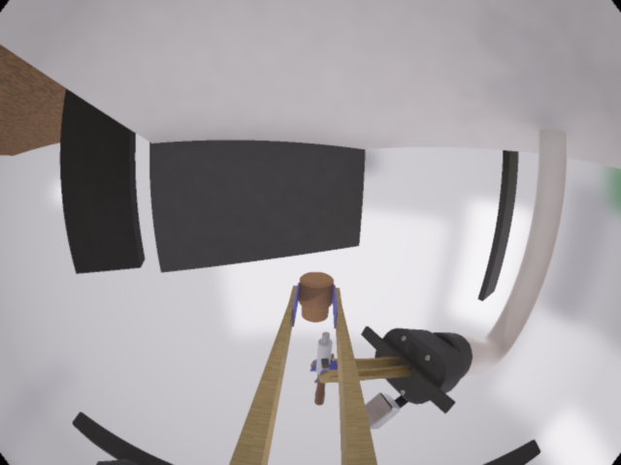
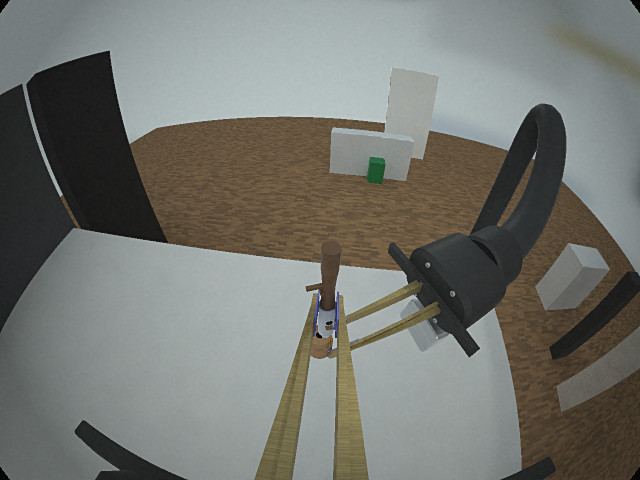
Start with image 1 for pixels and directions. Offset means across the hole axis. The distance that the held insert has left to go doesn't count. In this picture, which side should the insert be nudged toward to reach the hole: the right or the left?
It should be nudged toward the left.

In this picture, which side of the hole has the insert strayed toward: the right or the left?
It has strayed toward the right.

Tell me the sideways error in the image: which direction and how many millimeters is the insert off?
Right, 7 mm
